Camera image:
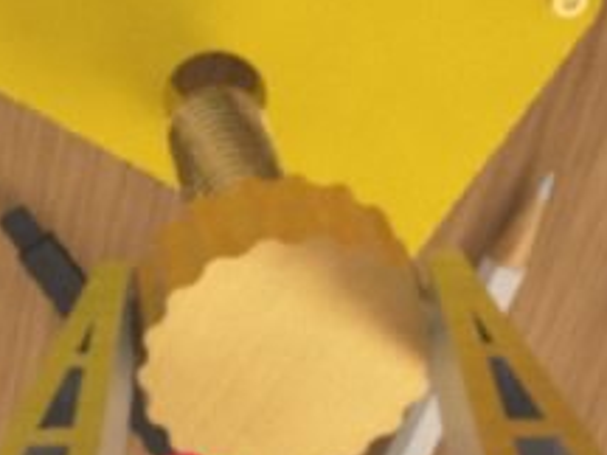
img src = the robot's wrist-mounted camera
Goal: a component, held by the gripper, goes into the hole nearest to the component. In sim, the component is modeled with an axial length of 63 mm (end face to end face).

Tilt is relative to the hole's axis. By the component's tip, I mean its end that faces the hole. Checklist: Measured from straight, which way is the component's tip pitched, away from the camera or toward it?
The tip is pitched 7° toward the camera.

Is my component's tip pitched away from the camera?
No.

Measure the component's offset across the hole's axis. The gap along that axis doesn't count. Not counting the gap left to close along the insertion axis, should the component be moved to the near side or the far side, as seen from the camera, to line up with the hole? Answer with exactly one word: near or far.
near

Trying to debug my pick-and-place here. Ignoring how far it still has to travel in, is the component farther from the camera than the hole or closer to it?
Farther

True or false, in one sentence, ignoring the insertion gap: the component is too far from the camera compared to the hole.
True, it is too far from the camera.

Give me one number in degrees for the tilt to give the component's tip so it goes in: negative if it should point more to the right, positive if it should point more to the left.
-9°
